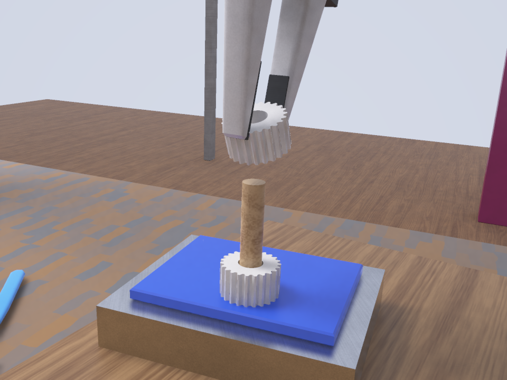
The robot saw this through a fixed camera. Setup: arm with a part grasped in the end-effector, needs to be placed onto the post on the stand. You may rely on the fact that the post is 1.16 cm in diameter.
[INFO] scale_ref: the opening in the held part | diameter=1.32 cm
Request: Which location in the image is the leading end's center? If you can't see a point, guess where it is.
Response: (259, 147)
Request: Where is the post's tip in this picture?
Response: (253, 181)
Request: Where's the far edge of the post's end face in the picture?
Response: (254, 178)
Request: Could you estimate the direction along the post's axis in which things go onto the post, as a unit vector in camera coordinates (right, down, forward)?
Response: [-0.04, 0.96, 0.29]
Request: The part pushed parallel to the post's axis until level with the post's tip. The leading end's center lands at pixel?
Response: (258, 179)
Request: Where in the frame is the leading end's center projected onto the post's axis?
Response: (255, 149)
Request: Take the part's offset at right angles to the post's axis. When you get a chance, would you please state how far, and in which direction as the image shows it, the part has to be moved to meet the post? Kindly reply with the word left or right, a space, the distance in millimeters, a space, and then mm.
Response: left 2.1 mm
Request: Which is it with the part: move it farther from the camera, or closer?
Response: Move it closer to the camera, 4.6 mm.
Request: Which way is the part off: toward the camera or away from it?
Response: Away from the camera, 4.6 mm.
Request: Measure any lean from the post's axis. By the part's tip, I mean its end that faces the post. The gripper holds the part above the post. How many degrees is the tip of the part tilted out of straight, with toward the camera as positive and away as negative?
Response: -18°
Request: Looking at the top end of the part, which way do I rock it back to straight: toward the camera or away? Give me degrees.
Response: Away from the camera, 18°
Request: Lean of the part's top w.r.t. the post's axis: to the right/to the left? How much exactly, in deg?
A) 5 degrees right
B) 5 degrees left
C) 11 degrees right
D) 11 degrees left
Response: D
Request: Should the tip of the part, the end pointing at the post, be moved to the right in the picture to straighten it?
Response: No
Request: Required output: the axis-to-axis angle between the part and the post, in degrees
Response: 21 degrees
